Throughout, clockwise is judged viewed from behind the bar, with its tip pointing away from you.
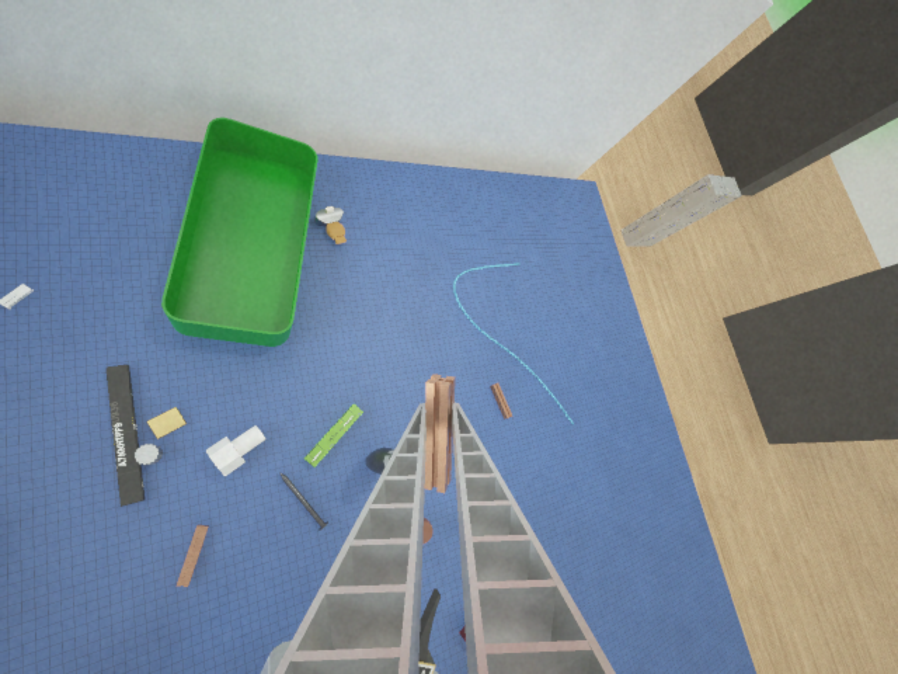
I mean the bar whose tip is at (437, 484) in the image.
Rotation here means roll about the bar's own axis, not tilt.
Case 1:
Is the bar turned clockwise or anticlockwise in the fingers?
clockwise
